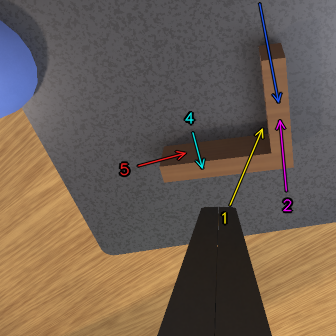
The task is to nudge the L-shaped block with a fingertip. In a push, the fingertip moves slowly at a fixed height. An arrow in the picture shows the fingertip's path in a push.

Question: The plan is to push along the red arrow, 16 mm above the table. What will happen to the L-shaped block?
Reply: It slides along with almost no turn.

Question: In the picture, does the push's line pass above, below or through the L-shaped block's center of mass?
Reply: Through it

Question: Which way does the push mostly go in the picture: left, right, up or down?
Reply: right

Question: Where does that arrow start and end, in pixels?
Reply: From [138, 165] to [184, 153]
